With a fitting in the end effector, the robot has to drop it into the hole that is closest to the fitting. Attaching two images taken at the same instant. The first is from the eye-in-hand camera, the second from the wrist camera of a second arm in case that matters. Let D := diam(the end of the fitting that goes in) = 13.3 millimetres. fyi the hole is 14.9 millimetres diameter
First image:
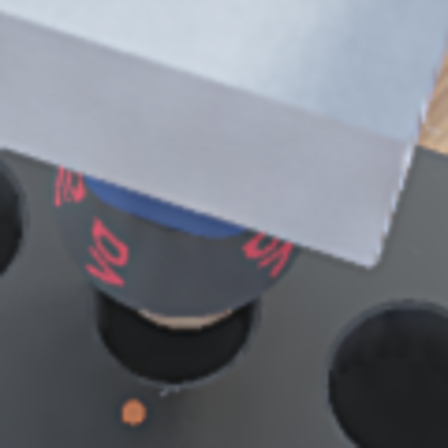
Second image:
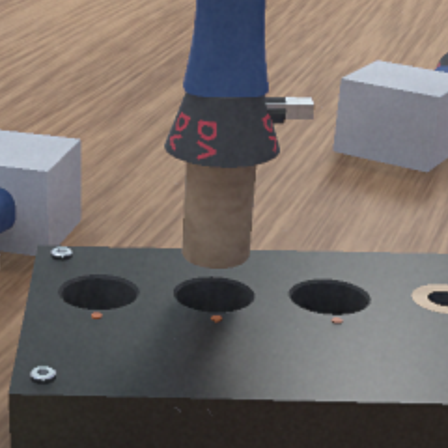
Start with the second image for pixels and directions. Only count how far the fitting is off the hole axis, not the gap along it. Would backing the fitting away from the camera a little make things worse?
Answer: Yes
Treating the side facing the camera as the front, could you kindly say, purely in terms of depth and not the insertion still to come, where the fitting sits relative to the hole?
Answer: Behind it
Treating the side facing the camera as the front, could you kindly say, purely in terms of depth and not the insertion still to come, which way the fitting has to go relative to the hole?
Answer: Toward the front
